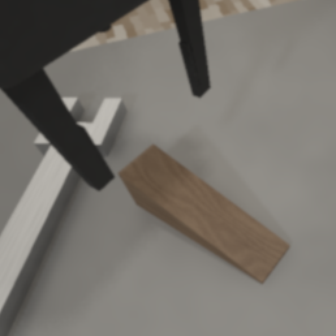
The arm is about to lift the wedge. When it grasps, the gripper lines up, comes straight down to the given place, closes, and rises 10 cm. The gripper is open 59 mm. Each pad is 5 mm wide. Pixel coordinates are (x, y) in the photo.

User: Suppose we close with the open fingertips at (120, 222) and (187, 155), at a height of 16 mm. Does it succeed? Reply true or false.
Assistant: true
